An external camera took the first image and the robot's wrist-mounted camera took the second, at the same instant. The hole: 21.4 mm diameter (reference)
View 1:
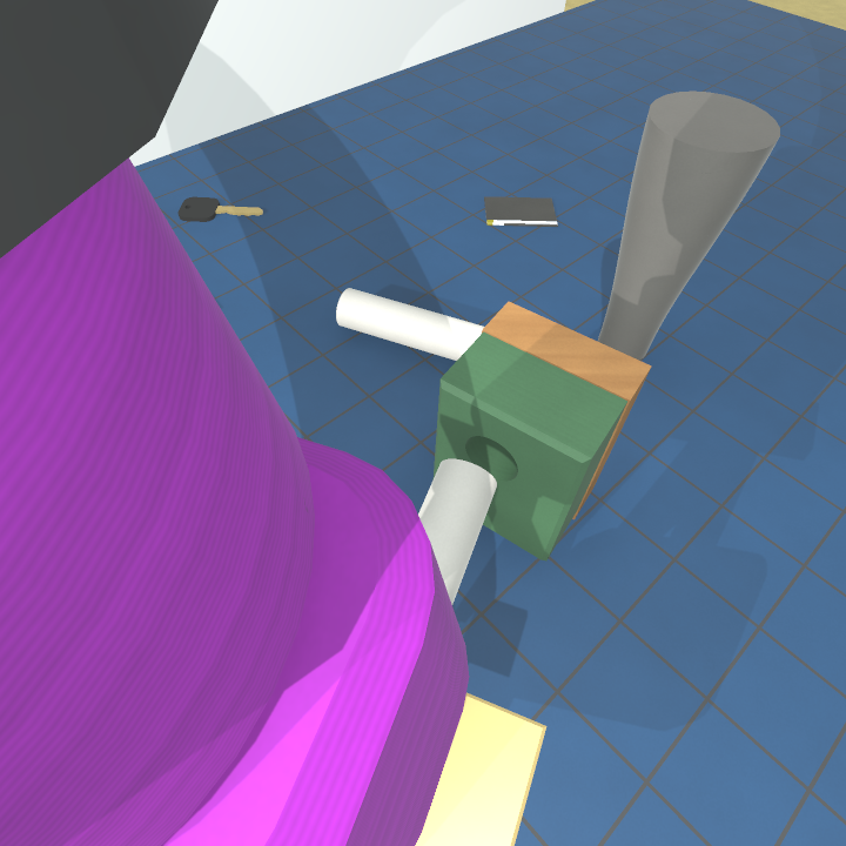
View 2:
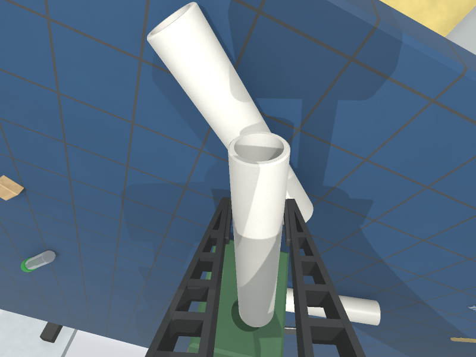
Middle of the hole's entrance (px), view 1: (491, 458)
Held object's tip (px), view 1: (468, 475)
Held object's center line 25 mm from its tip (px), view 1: (441, 540)
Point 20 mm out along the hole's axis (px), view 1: (460, 499)
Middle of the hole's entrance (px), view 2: (248, 312)
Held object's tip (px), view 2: (256, 309)
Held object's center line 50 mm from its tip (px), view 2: (257, 260)
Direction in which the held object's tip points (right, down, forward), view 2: [0.03, 0.76, 0.64]
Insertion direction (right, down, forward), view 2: [-0.15, 0.63, 0.76]
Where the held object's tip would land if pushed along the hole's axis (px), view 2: (252, 313)
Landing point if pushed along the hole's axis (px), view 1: (483, 455)
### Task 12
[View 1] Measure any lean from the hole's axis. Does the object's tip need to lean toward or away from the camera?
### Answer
It needs to lean away from the camera.
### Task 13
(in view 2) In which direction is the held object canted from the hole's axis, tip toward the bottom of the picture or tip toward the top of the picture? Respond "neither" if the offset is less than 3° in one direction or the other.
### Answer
Down
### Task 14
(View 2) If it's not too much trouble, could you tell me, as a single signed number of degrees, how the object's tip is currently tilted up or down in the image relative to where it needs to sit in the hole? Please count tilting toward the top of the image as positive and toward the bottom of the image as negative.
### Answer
-10.4°
